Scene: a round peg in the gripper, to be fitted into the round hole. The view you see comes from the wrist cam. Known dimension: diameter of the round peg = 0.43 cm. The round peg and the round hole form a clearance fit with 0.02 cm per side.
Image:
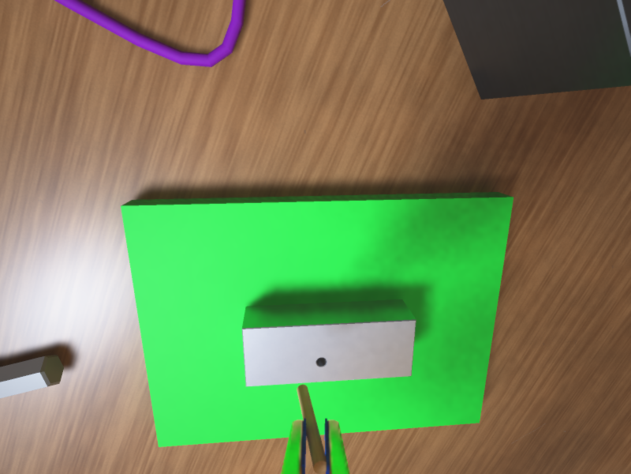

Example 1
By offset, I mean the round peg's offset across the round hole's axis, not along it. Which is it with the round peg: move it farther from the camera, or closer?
Move it farther from the camera, 7.8 mm.
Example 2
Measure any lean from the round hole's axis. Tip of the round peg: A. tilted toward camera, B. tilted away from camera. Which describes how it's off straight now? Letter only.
B
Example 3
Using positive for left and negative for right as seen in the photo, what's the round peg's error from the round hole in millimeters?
+9.5 mm
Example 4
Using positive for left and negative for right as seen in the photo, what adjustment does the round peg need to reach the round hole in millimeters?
-9.5 mm
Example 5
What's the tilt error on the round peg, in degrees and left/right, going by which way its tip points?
5.1° left
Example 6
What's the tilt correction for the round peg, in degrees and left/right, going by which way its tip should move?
5.1° right
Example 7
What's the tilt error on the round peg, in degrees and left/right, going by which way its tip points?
5.1° left
